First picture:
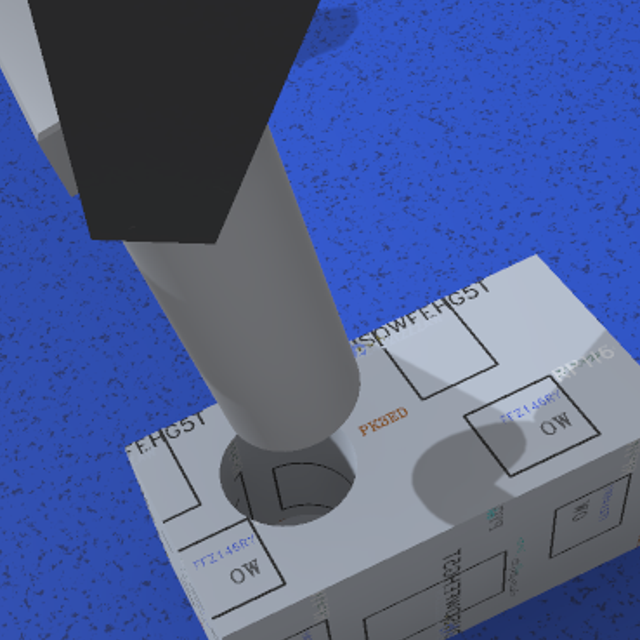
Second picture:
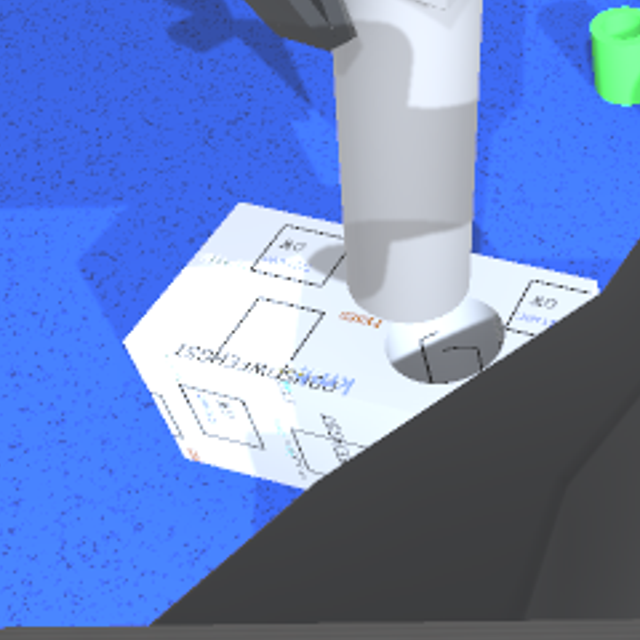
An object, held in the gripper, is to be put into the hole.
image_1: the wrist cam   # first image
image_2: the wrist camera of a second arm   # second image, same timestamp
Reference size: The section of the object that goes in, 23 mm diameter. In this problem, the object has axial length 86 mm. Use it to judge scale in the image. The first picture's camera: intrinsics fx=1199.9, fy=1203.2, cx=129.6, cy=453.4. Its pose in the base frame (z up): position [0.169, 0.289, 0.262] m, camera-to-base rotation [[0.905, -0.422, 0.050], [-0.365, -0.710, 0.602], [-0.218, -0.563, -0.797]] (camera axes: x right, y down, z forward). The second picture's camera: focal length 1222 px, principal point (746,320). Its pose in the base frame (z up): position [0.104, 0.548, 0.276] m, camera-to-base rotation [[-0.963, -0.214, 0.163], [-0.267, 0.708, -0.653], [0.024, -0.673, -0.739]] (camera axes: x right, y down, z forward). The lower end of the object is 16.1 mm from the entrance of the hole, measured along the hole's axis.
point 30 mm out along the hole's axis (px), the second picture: (419,231)
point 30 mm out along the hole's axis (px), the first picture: (265,360)
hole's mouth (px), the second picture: (445,338)
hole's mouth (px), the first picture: (287,467)
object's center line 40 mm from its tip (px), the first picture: (225,253)
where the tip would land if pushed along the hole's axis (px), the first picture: (303,450)
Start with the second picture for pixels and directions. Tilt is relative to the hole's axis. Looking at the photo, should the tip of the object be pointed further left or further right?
It should be pointed further right.
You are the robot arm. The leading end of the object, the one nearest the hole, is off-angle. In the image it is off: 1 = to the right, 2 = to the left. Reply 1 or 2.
2
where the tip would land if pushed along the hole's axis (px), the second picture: (423,340)
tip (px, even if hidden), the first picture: (293,395)
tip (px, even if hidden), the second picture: (409,285)
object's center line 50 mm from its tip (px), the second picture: (407,79)
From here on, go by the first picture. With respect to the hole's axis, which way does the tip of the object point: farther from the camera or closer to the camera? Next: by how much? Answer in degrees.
farther, 5°
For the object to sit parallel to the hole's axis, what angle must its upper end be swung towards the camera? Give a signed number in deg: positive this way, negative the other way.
-5
